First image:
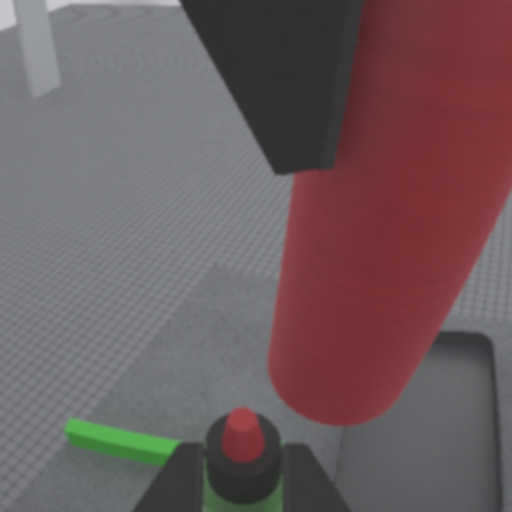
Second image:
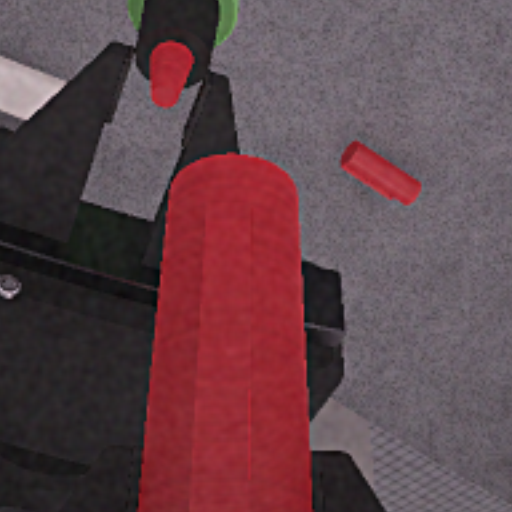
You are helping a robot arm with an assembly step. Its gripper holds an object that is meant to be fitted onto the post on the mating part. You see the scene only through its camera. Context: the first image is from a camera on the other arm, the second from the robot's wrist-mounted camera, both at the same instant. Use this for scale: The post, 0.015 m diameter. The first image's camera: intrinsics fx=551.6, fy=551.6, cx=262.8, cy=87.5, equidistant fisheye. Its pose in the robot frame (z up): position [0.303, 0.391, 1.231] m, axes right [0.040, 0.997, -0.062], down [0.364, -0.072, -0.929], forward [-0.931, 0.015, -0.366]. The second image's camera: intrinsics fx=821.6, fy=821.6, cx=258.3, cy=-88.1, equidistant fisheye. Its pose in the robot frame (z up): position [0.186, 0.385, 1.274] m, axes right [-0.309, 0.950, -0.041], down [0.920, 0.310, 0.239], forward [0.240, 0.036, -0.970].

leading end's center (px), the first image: [337, 363]
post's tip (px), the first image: [242, 419]
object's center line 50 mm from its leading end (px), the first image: [440, 31]
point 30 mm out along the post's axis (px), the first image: [239, 317]
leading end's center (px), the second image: [233, 197]
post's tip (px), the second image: [164, 97]
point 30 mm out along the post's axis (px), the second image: [138, 228]
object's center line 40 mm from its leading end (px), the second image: [227, 438]
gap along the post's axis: 18.5 mm
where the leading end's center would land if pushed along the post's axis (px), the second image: [239, 119]
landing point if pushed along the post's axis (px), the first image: [323, 418]
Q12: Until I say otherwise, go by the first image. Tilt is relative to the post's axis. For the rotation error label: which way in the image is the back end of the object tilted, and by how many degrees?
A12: Right, 2.9°
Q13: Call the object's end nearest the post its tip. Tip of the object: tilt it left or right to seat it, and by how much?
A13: Right by 2.9°
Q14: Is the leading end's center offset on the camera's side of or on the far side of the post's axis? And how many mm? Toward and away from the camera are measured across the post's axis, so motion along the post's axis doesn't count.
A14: far side, 1.7 mm
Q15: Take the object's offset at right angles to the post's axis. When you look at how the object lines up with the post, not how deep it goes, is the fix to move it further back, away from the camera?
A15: No
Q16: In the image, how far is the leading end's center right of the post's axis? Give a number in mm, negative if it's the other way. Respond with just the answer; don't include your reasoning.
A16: 12.9
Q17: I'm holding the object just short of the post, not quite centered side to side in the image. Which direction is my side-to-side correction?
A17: Leftward.
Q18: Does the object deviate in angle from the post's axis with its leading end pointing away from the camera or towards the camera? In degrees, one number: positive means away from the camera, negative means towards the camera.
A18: 2.2
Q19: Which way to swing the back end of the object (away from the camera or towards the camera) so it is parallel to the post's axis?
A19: away
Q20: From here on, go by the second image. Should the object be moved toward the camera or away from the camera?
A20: toward the camera
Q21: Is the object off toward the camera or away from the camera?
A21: away from the camera
